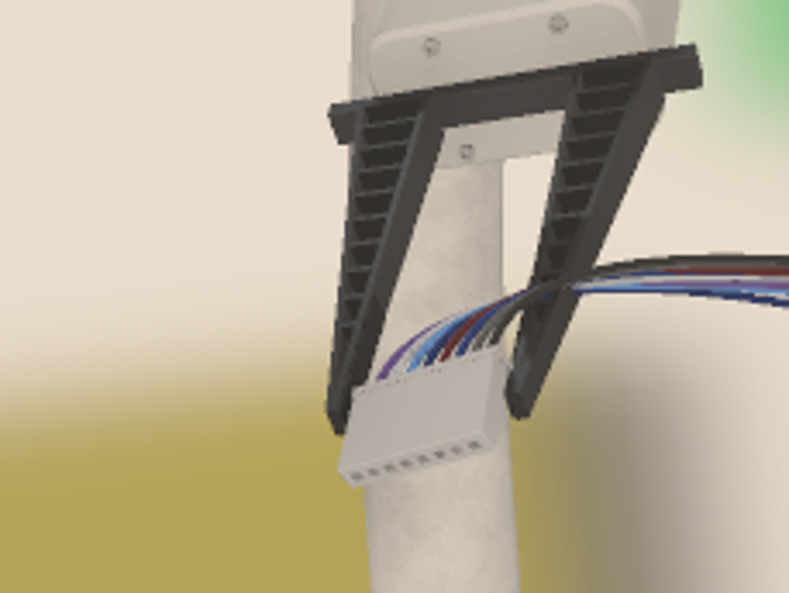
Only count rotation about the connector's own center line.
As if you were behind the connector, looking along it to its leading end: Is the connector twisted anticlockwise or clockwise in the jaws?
Clockwise

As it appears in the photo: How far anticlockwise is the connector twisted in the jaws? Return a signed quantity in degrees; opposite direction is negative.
14

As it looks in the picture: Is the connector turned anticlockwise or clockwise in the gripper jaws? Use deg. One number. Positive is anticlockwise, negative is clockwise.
14
